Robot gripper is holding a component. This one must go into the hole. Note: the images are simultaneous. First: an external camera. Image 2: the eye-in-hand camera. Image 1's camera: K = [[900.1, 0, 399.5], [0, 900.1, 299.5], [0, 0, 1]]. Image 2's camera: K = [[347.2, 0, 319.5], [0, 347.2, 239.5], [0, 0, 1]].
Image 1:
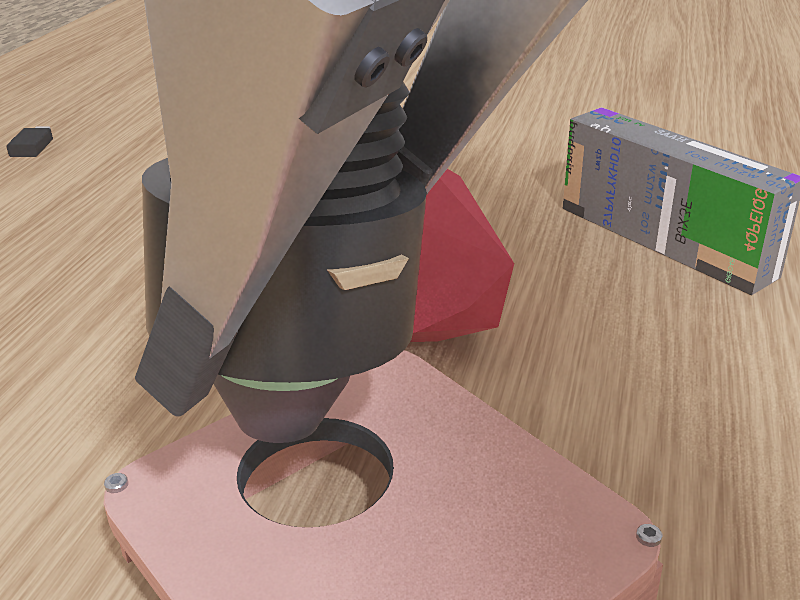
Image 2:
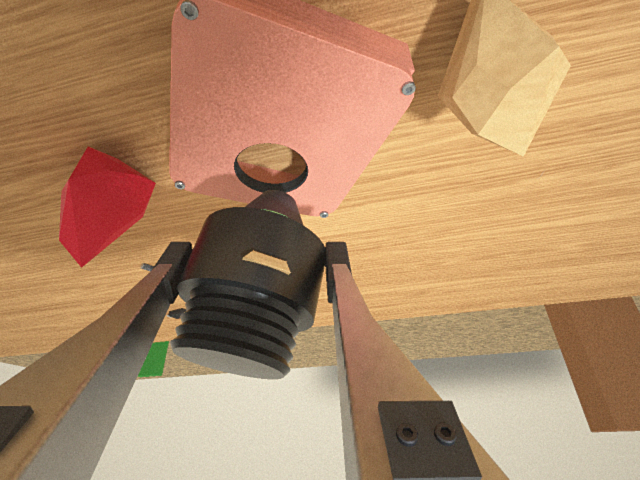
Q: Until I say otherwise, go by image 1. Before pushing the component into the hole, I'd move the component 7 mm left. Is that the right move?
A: Not yet. That move goes the wrong way. Swing the component's tail end 8° left and 9° closer to the camera, pivoting on its tip. Move the component 7 mm right. Then slide it straight in.
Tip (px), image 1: [278, 421]
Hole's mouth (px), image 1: [315, 468]
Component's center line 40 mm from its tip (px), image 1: [284, 259]
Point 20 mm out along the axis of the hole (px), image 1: [309, 403]
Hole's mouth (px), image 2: [271, 170]
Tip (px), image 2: [278, 201]
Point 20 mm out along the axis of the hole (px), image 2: [269, 202]
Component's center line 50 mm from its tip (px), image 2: [251, 292]
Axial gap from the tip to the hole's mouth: 15 mm
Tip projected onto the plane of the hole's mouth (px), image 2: [279, 179]
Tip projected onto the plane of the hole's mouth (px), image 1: [284, 468]

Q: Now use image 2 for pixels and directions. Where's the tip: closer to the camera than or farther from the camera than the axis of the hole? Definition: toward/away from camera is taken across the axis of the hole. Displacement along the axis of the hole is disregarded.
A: Farther
